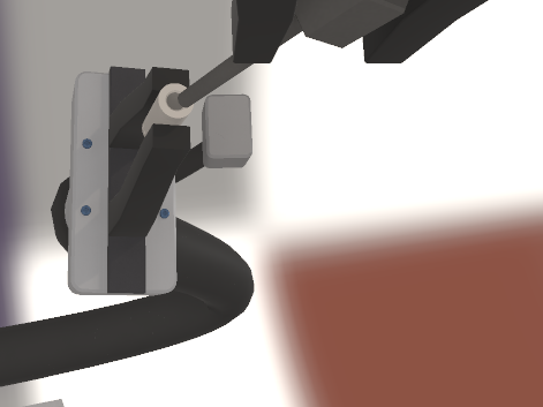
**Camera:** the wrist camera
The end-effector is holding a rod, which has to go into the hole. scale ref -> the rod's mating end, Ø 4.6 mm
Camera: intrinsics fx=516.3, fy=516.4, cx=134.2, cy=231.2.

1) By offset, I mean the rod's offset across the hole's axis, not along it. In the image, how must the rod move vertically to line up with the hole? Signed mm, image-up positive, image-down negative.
+8.3 mm

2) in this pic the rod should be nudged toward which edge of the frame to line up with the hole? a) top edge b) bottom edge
a

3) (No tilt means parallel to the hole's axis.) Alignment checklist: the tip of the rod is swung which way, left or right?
left

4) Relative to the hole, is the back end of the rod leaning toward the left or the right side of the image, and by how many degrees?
Toward the right side, 15.5 degrees

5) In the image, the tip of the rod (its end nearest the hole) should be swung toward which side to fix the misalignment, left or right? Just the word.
right

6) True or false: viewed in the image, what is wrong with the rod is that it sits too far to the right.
False

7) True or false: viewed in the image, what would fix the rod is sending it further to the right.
True
